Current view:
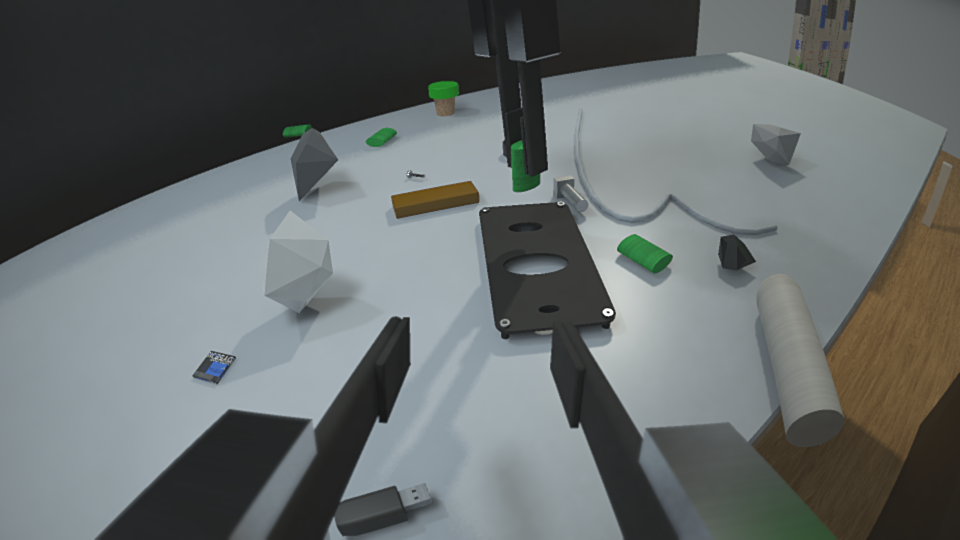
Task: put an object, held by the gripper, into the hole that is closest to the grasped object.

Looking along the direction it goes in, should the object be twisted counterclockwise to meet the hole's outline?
No.
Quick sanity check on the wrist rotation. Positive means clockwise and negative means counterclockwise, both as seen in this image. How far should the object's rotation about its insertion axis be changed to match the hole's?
33°
